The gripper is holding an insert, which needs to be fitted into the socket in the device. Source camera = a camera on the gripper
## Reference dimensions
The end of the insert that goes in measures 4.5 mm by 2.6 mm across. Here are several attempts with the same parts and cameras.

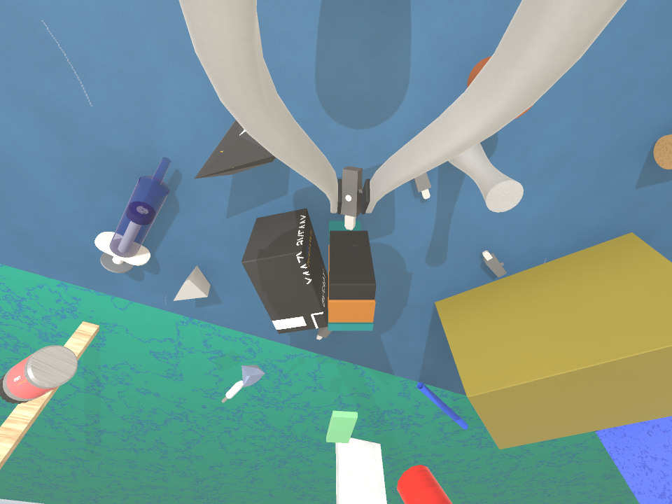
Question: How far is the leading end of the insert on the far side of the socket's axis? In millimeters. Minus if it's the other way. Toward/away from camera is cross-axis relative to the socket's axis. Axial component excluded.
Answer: 3.0
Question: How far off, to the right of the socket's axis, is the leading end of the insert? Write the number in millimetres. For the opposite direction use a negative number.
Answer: -3.4
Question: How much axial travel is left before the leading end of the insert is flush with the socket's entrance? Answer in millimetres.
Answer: 11.2 mm

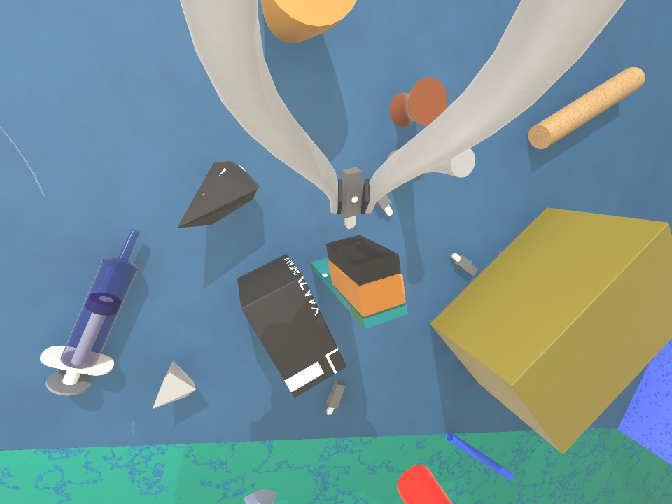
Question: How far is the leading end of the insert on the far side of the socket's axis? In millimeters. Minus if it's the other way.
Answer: -2.5
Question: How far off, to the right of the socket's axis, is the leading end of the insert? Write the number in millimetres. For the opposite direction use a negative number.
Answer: -4.2
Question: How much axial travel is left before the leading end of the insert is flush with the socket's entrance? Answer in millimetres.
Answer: 10.7 mm
